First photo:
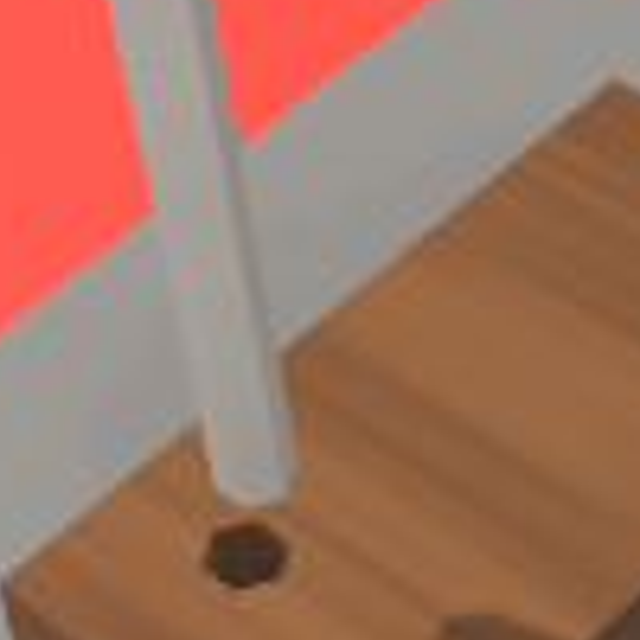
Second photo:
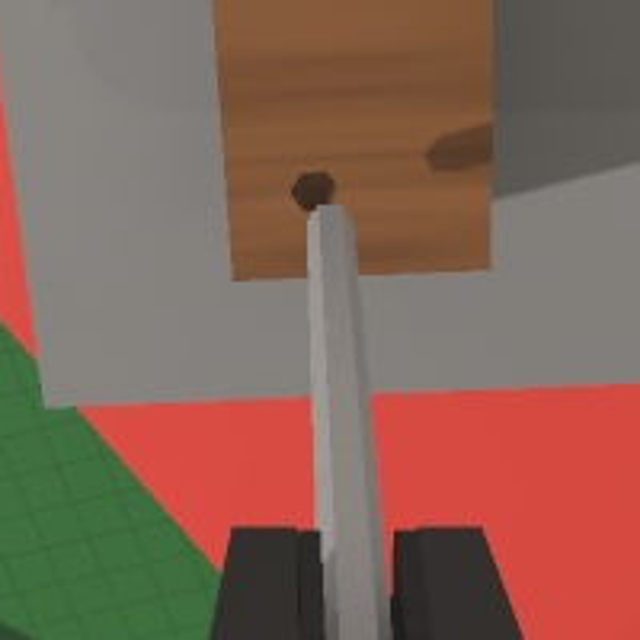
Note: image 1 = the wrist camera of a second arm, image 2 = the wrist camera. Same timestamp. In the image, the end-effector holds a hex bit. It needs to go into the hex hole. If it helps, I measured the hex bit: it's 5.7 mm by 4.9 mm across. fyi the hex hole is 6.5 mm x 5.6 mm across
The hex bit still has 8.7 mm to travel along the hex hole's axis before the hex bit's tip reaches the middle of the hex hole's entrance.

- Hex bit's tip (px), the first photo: [257, 479]
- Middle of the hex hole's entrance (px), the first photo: [245, 555]
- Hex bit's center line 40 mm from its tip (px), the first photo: [166, 32]
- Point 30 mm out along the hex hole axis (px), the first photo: [199, 245]
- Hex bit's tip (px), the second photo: [329, 221]
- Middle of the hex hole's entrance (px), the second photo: [315, 191]
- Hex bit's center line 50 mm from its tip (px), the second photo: [351, 553]
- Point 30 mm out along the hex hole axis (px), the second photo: [322, 330]
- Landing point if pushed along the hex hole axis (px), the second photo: [327, 186]
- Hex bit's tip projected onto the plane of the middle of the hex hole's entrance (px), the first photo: [269, 561]

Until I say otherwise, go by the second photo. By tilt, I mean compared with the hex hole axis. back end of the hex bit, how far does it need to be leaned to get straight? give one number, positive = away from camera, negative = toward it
-3°

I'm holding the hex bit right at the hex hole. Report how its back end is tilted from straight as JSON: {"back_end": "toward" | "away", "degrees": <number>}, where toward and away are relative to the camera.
{"back_end": "away", "degrees": 3}

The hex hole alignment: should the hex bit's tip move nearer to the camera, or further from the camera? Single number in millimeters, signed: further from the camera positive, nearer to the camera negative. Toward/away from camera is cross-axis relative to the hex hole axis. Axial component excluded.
1

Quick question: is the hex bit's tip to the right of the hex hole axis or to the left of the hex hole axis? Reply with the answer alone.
Right

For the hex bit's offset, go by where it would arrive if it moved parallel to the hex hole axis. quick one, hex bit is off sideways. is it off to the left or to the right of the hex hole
to the right

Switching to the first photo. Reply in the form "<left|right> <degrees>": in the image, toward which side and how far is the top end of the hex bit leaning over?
left 2

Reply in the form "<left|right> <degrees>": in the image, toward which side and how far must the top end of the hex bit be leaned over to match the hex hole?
right 2
